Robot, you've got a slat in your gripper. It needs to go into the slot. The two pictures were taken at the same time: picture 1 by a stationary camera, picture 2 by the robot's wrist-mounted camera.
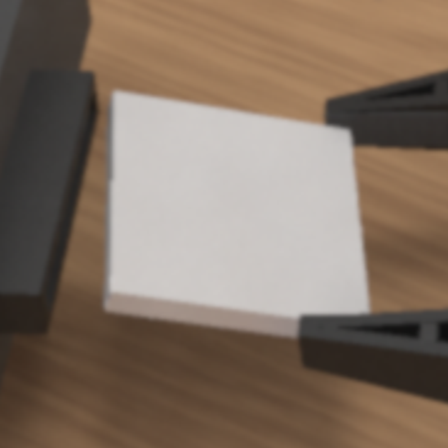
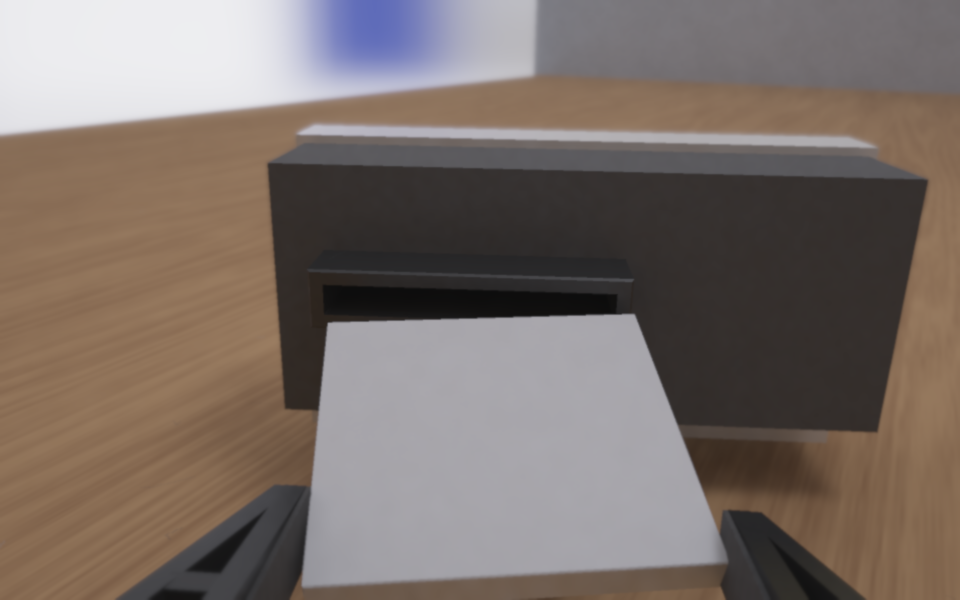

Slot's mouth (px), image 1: (72, 197)
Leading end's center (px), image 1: (108, 195)
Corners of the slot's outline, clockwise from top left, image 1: (94, 90), (97, 111), (49, 314), (45, 292)
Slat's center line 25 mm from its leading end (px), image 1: (234, 214)
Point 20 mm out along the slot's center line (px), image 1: (176, 201)
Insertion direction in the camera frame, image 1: [-1.00, -0.03, 0.08]
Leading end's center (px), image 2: (483, 330)
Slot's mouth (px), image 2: (468, 304)
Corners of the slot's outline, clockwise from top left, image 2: (322, 284), (617, 294), (615, 324), (323, 314)
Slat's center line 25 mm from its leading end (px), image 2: (498, 437)
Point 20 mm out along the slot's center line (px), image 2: (460, 346)
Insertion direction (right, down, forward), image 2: [0.05, -0.33, 0.94]
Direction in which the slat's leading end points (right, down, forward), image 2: [-0.09, -0.61, 0.79]
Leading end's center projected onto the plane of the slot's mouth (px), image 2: (484, 317)
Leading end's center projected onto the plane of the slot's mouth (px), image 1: (76, 194)
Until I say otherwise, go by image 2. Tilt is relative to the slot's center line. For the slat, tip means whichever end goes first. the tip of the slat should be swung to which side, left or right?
right
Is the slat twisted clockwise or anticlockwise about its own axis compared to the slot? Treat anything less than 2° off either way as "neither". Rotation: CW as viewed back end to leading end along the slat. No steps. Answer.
neither
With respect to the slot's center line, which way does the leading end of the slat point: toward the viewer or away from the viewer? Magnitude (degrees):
17° toward
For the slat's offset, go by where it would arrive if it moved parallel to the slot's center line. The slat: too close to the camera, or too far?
Too far
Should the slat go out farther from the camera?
No
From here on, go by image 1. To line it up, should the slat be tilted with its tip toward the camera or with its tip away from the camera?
Tilt it 19° with its tip away from the camera.
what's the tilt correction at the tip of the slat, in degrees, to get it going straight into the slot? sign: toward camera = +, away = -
-19°
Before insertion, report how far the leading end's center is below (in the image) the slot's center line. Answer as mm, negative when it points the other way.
-1
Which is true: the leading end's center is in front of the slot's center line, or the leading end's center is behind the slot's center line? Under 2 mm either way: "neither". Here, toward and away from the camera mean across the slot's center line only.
Behind
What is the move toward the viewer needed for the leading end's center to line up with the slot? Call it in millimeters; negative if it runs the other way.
4
